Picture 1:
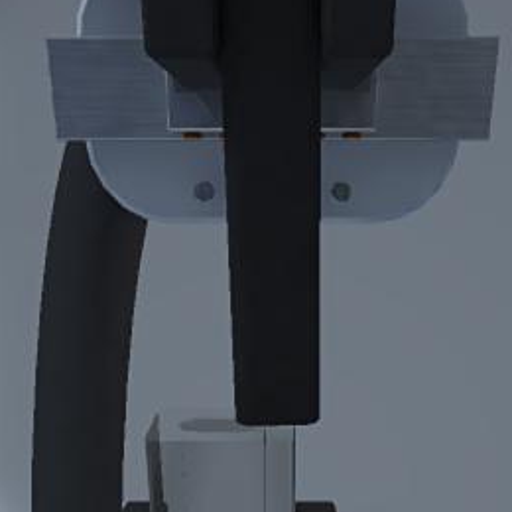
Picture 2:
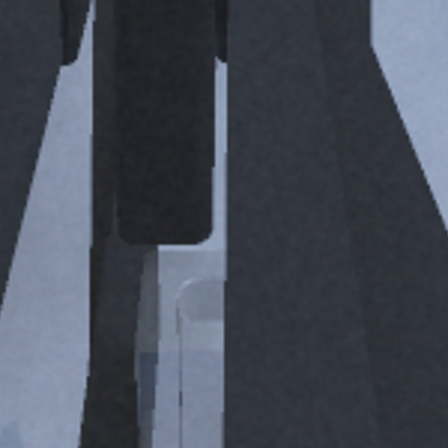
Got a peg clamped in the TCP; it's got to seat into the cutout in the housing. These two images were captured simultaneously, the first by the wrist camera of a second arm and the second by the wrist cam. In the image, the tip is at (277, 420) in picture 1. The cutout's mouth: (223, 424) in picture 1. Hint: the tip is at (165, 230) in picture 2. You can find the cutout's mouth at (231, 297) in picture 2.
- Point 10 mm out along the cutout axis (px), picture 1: (220, 342)
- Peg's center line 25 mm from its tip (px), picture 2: (165, 11)
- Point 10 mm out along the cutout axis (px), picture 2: (231, 208)
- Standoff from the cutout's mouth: 2.5 mm
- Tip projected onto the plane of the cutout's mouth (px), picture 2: (165, 250)
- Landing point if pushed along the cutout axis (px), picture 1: (277, 441)
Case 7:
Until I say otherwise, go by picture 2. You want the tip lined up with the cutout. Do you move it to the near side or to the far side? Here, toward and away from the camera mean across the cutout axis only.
Near side
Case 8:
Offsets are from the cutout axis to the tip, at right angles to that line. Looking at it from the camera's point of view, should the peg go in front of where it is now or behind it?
front
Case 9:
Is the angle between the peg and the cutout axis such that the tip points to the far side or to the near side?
Far side
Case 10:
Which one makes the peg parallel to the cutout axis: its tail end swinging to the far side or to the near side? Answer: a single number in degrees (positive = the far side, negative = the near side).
+2
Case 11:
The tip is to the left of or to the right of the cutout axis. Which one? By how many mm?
Left, 6.4 mm
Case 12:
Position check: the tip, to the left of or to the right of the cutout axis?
Left
